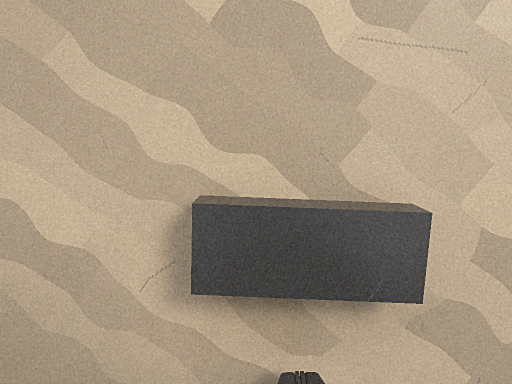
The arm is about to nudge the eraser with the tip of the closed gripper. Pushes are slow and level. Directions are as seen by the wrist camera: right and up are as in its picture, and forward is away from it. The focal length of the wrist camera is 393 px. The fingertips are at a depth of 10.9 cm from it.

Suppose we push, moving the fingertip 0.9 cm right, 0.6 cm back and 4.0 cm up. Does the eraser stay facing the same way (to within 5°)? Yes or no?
No

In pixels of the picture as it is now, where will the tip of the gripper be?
[335, 236]
